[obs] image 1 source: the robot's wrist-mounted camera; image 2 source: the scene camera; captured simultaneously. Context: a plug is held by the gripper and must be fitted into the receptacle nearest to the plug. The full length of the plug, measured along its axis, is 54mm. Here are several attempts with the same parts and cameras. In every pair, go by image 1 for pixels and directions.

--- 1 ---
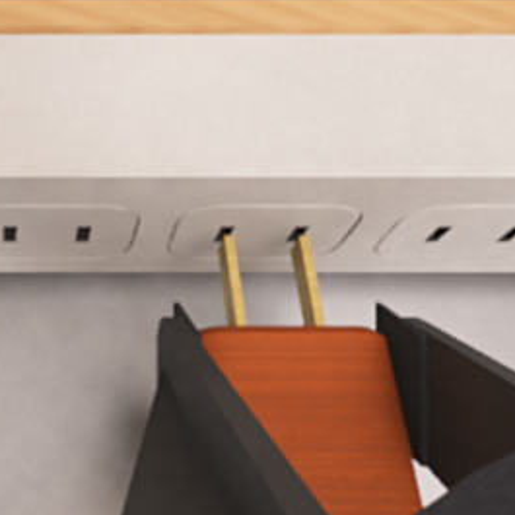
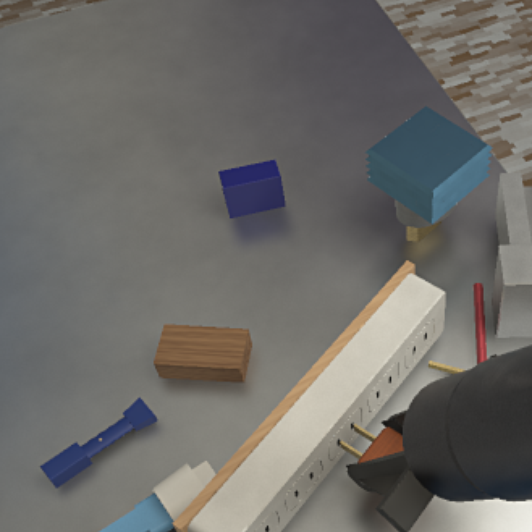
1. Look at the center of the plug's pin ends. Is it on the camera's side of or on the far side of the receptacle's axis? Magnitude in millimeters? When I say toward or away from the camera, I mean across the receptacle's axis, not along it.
0.0 mm
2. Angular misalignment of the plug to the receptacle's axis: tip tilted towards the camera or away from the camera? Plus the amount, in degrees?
0°
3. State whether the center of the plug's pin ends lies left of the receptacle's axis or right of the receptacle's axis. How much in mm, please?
0.0 mm

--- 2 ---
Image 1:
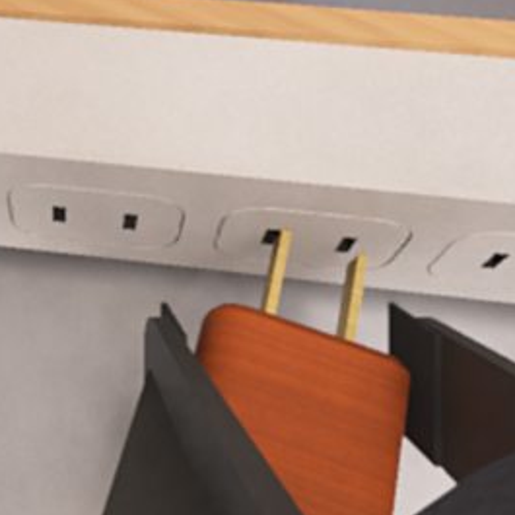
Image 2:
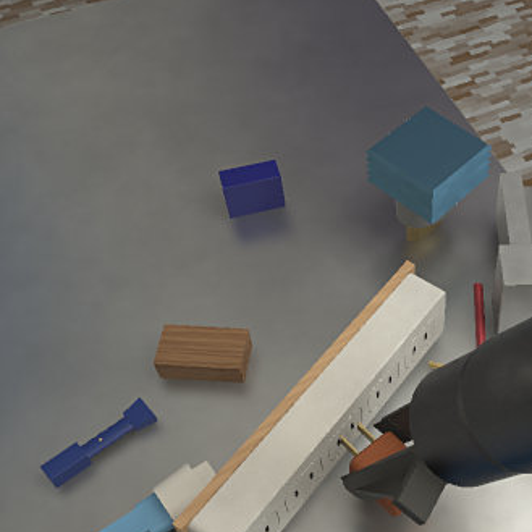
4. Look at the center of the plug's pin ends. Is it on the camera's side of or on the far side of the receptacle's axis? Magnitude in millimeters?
1.7 mm to the camera's side
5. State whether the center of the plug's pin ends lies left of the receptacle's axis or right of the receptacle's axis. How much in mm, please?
1.9 mm right

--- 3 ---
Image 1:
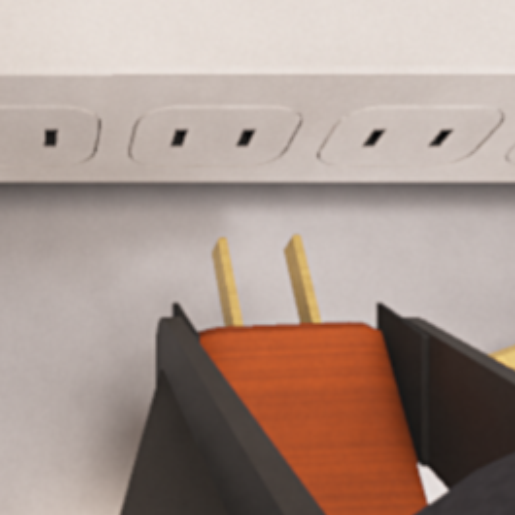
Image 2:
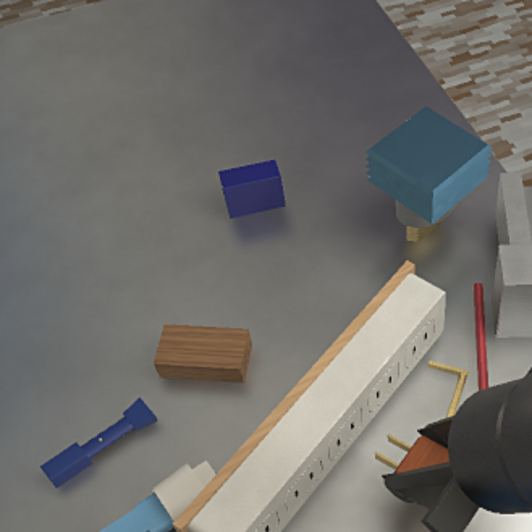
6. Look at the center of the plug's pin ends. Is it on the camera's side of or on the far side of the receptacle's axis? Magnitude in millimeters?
3.2 mm to the camera's side
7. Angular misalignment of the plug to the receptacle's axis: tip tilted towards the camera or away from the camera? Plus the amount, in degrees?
1° away
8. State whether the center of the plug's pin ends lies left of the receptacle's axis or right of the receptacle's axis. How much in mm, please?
4.8 mm right

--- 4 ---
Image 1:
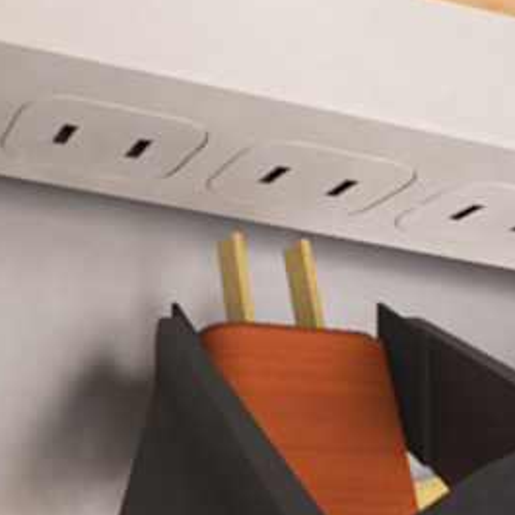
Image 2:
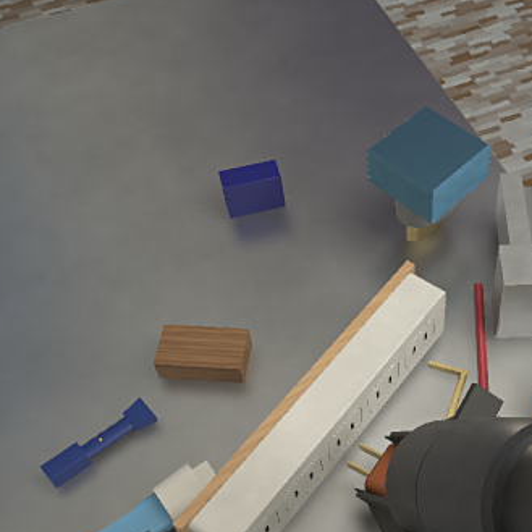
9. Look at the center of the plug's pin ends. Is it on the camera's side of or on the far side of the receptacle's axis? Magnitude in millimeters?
5.6 mm to the far side
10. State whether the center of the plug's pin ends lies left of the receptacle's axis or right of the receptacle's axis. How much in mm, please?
8.4 mm left
